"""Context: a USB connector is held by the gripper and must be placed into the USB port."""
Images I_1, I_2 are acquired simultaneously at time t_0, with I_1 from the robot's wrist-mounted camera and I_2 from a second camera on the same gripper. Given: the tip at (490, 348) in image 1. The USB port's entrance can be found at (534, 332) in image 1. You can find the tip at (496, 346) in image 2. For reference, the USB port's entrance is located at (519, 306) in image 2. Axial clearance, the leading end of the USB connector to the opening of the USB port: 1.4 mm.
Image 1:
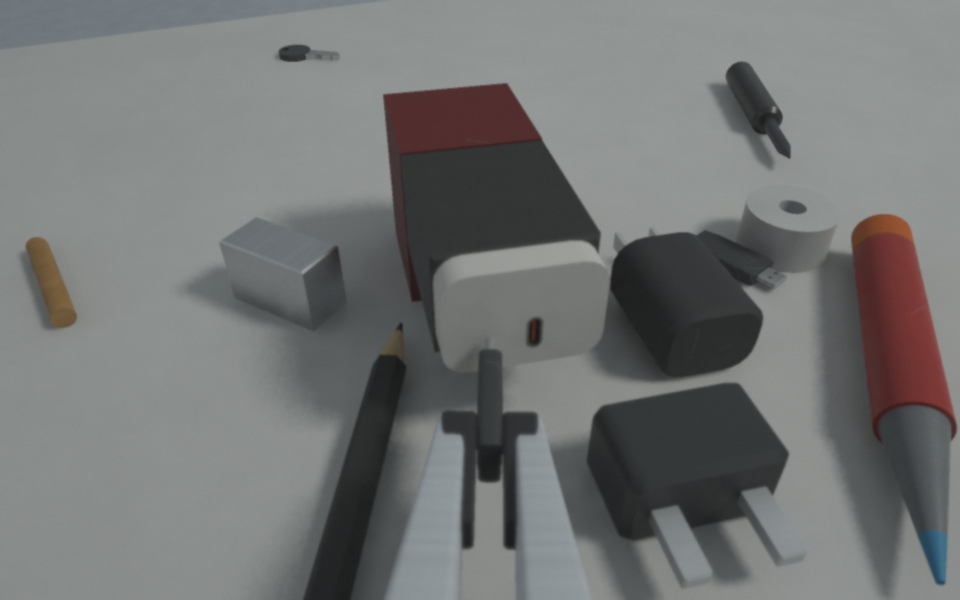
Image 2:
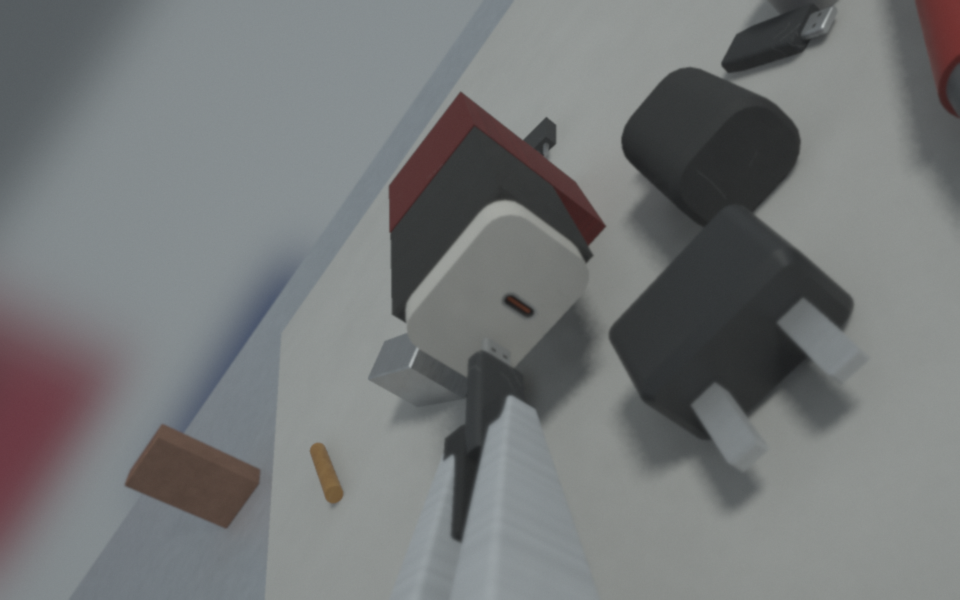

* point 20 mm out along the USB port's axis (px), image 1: (558, 390)
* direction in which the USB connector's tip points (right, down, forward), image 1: [0.02, -0.64, 0.77]
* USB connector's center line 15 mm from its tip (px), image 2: (496, 392)
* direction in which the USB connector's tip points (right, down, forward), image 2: [0.02, -0.64, 0.77]
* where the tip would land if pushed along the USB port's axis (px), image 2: (495, 343)
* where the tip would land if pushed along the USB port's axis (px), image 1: (489, 344)
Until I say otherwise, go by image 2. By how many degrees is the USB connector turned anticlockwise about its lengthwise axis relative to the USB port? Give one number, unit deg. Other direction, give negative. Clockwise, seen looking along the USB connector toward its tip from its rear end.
0.0
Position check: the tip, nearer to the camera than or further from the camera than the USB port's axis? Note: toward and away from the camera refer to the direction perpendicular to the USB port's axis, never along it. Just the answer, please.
further
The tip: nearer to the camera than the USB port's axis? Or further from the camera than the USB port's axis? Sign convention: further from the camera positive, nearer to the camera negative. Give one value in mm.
8.2
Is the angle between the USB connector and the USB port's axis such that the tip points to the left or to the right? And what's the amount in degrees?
right, 10.2°
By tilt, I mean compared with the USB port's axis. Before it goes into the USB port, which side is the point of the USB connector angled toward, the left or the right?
It's angled toward the right.
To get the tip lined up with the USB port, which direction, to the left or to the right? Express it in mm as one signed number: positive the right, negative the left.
8.1
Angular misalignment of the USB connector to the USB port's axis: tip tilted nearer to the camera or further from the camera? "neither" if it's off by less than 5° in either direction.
nearer
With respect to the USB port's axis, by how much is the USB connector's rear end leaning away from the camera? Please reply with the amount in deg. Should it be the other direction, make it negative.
8.8
